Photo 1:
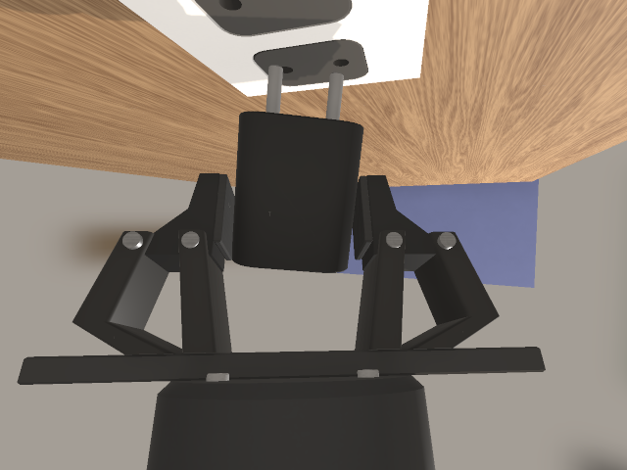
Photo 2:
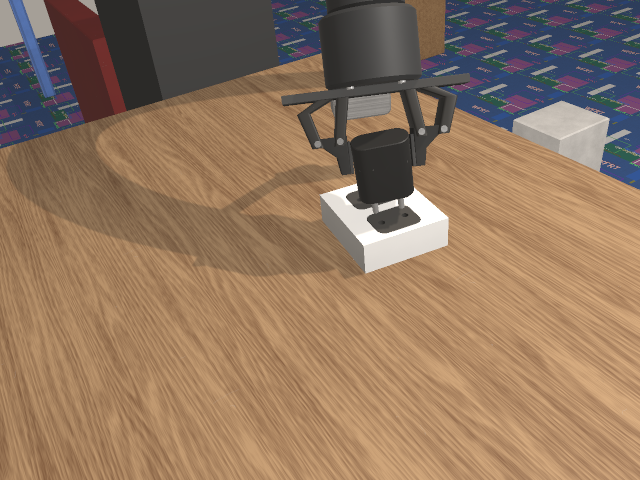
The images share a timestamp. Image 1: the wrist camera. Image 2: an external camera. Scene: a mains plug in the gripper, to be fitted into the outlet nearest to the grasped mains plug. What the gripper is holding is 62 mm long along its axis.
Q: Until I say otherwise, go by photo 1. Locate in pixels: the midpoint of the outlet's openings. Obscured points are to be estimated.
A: (312, 66)

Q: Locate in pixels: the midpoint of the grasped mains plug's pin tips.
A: (306, 70)

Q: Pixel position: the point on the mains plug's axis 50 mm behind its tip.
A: (293, 228)

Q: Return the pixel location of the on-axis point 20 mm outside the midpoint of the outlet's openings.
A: (312, 128)

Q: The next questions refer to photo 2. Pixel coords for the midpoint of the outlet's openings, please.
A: (393, 218)

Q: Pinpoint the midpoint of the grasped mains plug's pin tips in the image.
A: (388, 209)

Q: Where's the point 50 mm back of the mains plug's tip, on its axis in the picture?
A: (381, 153)

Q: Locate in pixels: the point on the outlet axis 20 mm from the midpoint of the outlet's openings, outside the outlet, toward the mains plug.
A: (392, 195)

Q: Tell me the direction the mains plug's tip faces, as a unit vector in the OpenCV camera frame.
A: [0.17, 0.72, 0.67]

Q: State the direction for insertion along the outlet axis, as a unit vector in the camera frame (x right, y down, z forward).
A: [0.09, 0.81, 0.58]

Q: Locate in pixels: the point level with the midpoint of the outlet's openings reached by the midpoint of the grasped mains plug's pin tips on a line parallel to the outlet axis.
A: (388, 214)

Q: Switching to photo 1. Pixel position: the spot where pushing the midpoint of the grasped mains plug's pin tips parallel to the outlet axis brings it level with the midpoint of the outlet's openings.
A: (306, 56)

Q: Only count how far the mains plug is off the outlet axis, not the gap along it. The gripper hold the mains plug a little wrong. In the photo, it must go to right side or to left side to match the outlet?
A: Right side

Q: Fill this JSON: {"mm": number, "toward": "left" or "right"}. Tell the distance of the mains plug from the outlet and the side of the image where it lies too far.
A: {"mm": 2, "toward": "left"}

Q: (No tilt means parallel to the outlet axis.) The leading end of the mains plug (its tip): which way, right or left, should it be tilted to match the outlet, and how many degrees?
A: Left, 5.6°

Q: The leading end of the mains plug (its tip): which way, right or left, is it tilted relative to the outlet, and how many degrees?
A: Right, 5.6°

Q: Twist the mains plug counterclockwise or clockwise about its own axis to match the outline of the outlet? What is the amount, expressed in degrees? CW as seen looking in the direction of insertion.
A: counterclockwise, 19.0°

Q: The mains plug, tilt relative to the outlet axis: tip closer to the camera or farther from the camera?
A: closer

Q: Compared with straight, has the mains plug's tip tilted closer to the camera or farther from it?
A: Closer to the camera.

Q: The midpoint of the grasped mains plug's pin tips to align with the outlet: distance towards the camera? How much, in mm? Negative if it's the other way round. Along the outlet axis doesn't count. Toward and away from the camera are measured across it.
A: -7

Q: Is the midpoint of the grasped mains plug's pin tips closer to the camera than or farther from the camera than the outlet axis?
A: closer
